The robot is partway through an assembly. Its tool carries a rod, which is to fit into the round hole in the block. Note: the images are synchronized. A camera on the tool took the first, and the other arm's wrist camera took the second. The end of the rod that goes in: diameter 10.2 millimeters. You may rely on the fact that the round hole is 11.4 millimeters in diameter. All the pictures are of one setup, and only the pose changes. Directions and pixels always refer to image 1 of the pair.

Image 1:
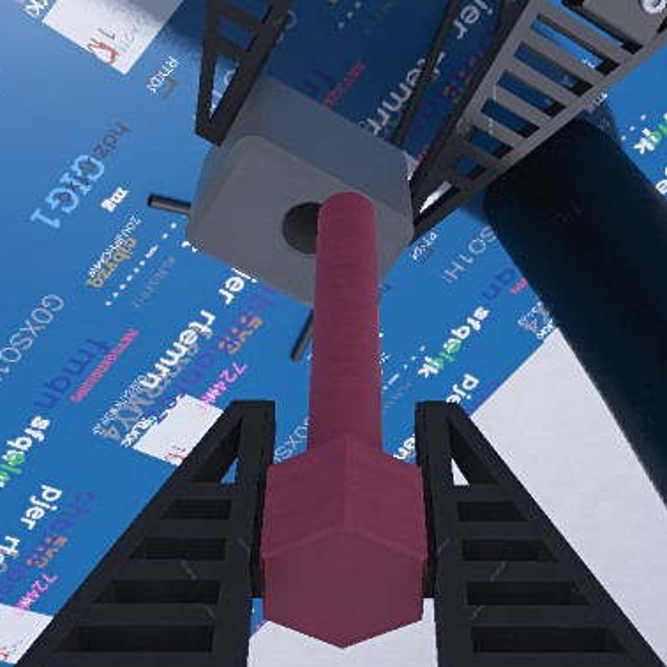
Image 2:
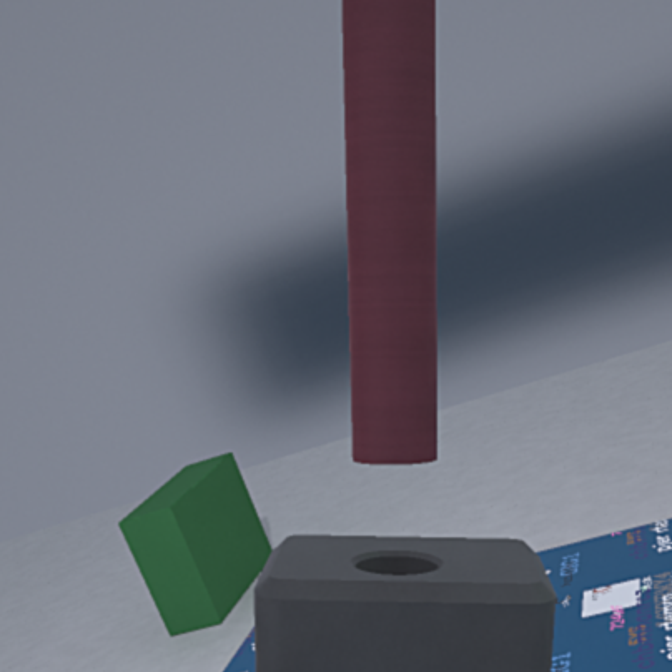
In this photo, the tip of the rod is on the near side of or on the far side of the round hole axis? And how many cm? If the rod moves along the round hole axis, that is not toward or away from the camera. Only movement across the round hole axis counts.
Near side, 1.15 cm

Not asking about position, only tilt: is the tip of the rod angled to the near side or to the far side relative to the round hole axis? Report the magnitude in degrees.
Near side, 3 degrees

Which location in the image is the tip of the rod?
x=347, y=217

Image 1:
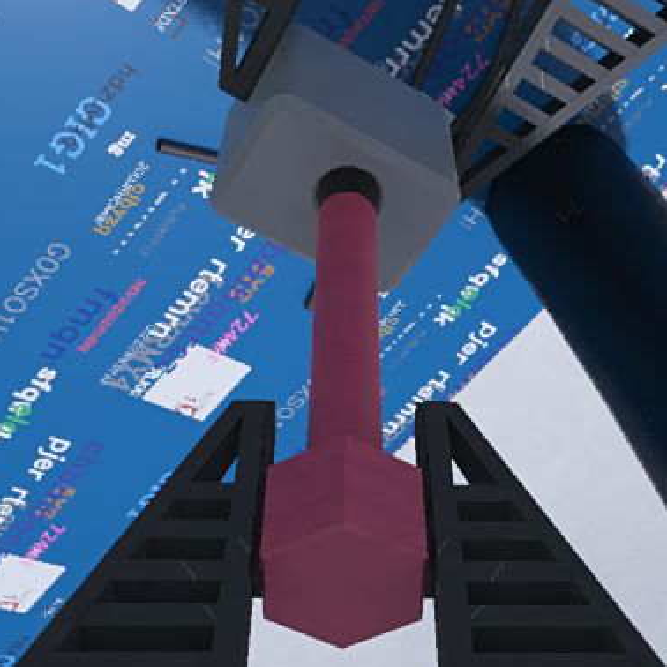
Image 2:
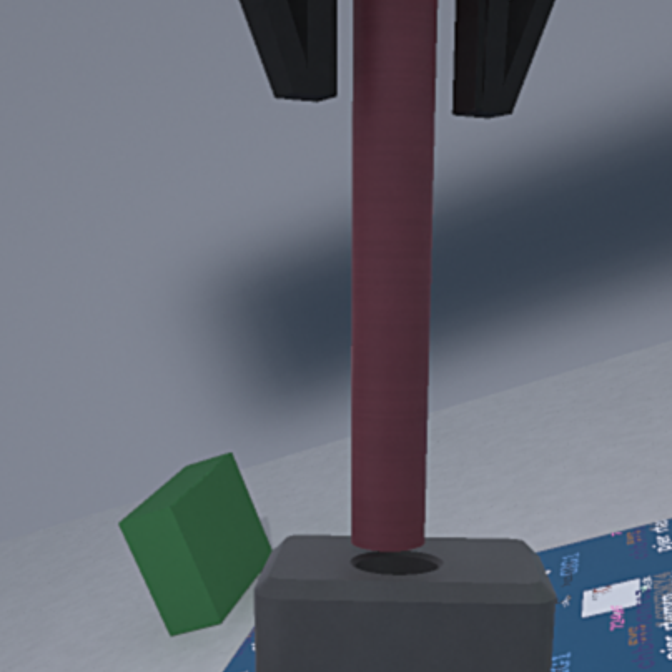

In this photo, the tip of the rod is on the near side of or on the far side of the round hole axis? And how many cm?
Far side, 0.28 cm

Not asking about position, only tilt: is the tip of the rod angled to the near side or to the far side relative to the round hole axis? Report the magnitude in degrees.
0 degrees

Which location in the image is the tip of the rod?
x=347, y=217

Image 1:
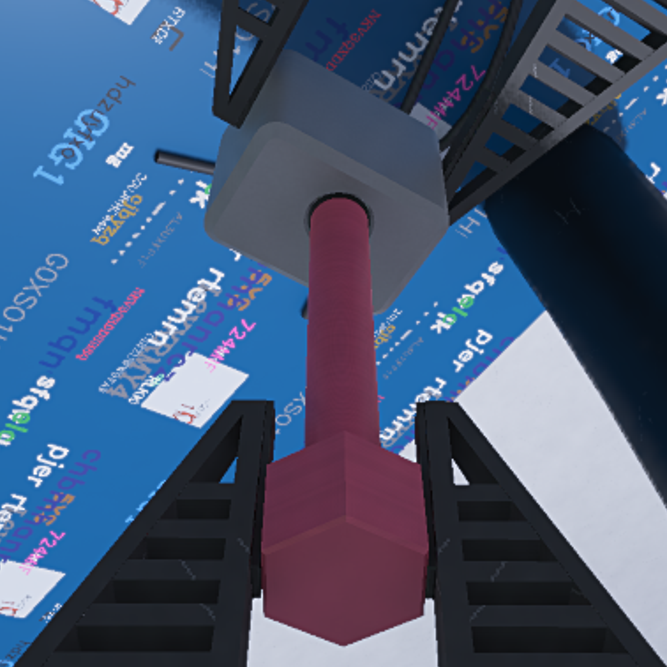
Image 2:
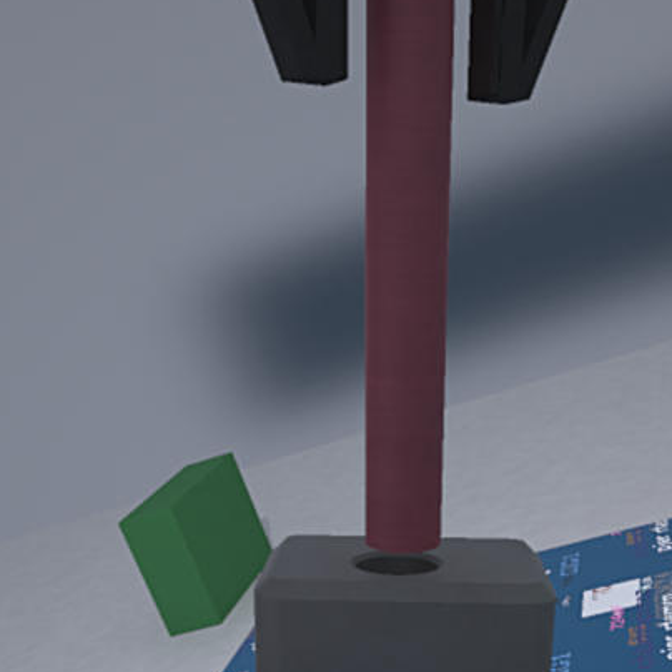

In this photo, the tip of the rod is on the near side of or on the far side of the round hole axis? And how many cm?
Near side, 0.16 cm

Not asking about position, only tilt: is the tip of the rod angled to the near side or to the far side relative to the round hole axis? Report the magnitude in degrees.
Far side, 1 degree

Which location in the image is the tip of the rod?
x=339, y=223

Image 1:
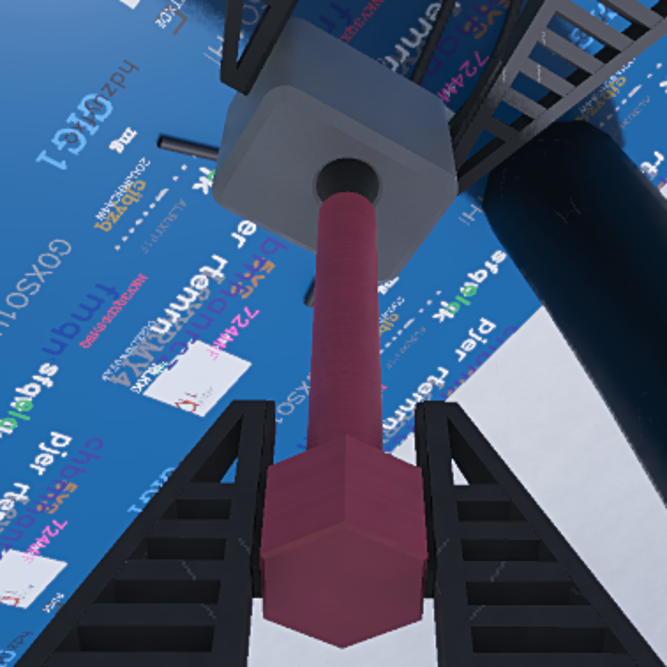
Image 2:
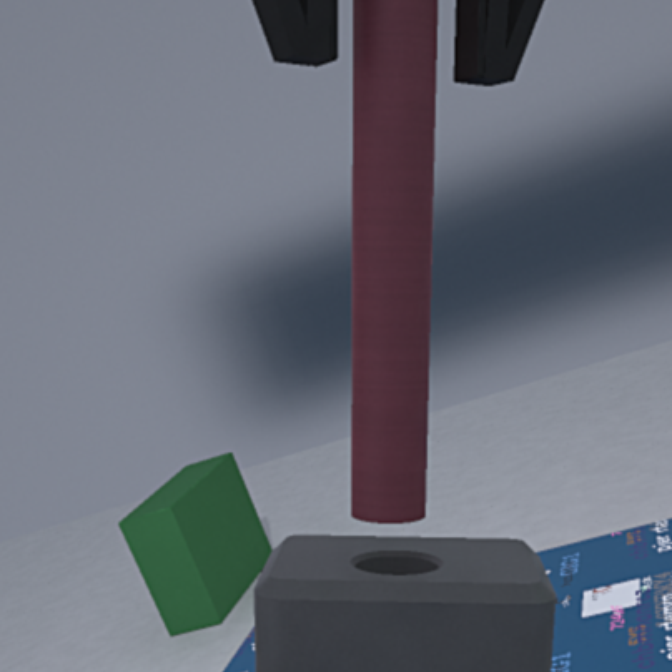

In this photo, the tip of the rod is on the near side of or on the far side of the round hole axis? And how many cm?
Far side, 0.26 cm

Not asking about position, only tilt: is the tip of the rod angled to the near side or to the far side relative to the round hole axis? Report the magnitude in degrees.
0 degrees

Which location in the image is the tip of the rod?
x=347, y=217
